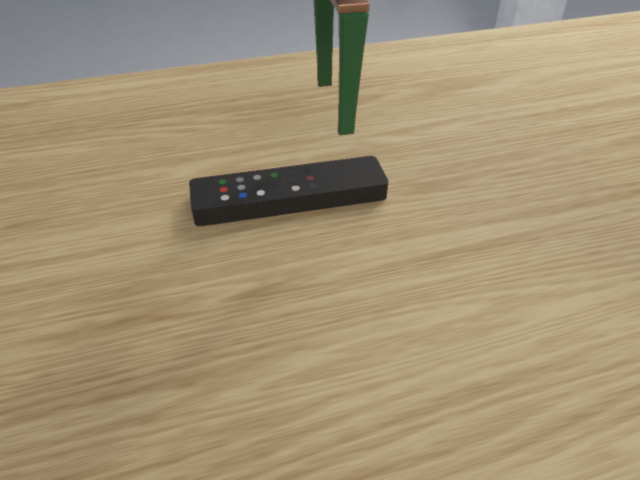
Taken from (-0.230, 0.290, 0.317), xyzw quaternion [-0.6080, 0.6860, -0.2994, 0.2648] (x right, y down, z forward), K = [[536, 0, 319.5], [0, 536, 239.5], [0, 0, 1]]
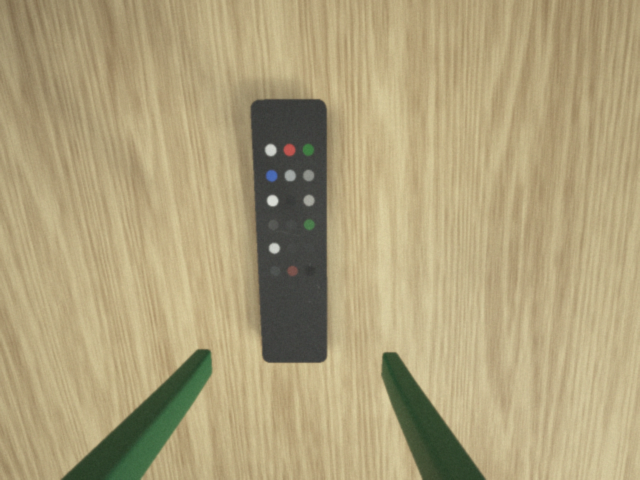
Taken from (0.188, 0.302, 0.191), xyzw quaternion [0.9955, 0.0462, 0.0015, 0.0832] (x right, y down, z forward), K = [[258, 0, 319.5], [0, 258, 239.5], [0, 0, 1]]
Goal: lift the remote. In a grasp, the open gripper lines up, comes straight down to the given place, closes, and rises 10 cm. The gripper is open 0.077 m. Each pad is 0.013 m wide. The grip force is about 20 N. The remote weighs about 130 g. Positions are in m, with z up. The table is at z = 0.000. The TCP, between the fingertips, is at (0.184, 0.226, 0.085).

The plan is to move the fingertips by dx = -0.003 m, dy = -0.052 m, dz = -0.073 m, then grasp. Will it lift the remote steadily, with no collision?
No

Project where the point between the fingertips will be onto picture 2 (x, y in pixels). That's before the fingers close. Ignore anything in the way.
(296, 363)
